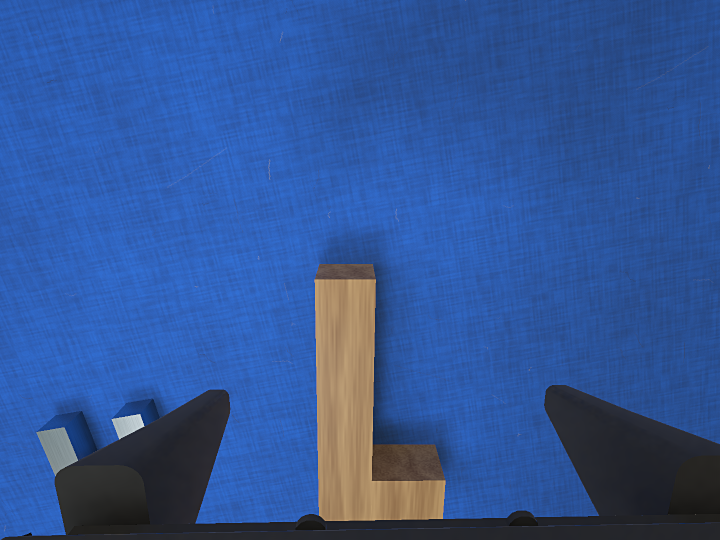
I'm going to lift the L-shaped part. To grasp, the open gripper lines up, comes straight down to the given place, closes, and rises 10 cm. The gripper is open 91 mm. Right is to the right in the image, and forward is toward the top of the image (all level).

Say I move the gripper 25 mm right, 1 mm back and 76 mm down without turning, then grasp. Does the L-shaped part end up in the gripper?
No
